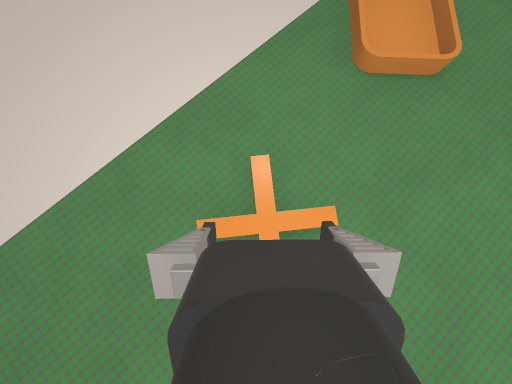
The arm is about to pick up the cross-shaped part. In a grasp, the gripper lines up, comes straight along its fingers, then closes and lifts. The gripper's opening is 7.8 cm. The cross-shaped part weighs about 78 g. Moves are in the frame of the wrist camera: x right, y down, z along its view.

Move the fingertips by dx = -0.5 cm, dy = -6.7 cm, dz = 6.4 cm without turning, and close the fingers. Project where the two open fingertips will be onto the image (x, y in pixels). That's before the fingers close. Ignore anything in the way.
[223, 157] and [296, 157]

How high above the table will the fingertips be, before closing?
1.3 cm

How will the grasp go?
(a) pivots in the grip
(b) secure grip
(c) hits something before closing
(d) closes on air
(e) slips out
b
